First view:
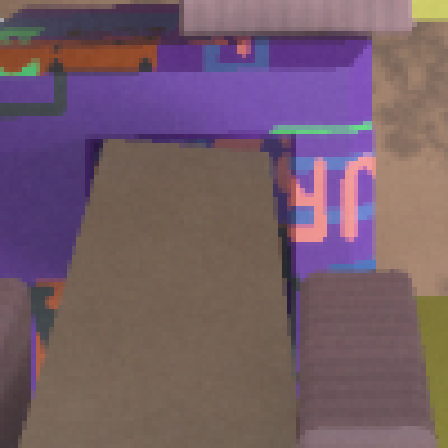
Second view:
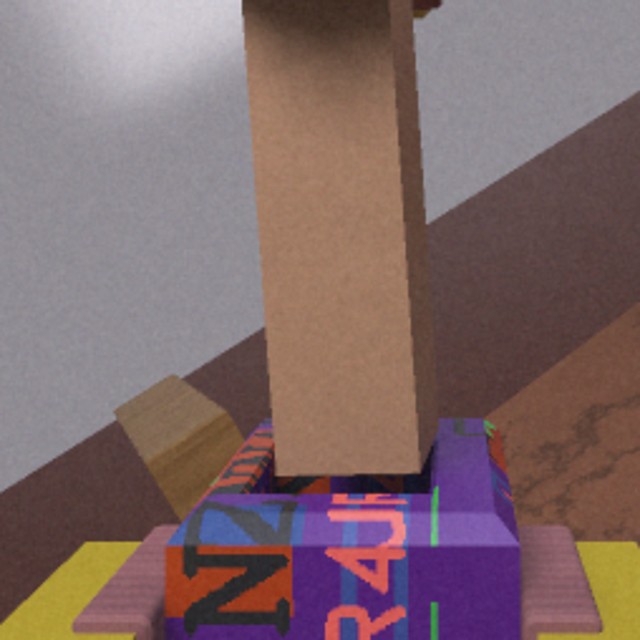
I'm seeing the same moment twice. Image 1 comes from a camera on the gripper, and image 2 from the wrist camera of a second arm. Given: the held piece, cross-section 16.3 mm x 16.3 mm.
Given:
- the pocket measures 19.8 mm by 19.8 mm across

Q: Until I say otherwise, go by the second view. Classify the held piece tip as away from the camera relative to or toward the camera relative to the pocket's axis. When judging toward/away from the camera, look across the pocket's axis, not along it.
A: Away

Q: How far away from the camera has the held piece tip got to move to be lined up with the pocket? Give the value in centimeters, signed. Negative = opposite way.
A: -0.1

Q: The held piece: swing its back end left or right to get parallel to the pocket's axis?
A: Right

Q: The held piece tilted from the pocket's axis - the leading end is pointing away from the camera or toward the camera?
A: Away

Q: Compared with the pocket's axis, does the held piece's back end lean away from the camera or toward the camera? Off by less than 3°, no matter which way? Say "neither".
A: neither

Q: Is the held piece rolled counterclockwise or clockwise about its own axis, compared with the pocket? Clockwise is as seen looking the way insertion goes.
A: Clockwise

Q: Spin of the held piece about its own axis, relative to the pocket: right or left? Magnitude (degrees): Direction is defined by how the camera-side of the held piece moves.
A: 7° left
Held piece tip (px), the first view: (178, 227)
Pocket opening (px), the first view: (191, 241)
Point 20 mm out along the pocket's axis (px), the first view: (178, 295)
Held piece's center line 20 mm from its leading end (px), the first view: (173, 293)
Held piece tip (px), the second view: (363, 451)
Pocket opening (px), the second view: (347, 464)
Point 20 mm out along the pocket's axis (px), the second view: (347, 295)
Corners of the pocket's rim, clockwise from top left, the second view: (279, 440), (433, 440), (429, 492), (246, 492)
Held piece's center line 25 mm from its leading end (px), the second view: (348, 243)
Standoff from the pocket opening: 0.1 cm
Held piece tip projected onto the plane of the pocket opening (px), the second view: (363, 461)
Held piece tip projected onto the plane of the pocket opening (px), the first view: (179, 224)

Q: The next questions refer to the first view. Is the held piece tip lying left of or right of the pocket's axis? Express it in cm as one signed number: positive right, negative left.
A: -0.1
